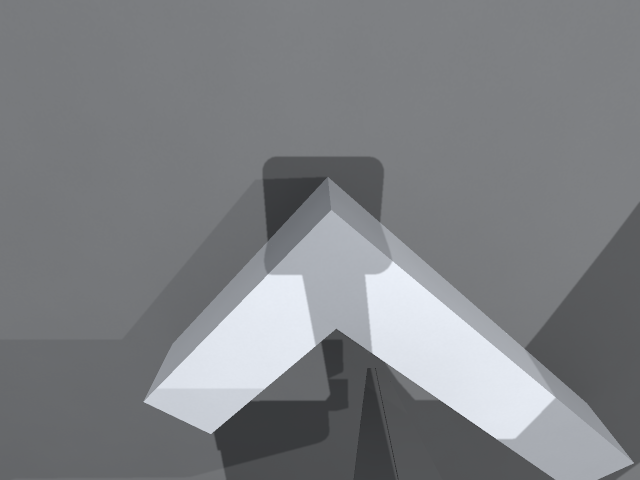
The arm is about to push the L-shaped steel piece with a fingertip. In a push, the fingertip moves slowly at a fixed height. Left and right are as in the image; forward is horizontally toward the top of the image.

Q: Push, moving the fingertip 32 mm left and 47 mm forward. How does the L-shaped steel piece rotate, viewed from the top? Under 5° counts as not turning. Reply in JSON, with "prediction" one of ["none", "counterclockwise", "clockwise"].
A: {"prediction": "clockwise"}

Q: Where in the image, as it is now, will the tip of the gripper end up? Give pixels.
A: (267, 263)
